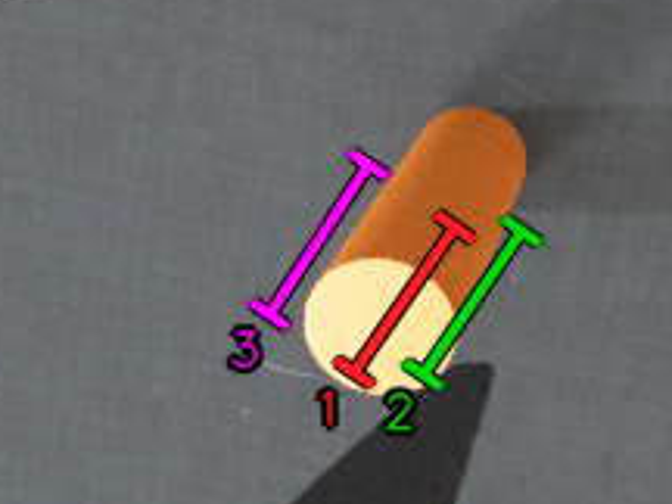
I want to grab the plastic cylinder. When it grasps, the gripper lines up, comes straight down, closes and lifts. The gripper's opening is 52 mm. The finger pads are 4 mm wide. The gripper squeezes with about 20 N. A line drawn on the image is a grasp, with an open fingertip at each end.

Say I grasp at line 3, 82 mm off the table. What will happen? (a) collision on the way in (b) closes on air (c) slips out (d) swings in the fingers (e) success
b
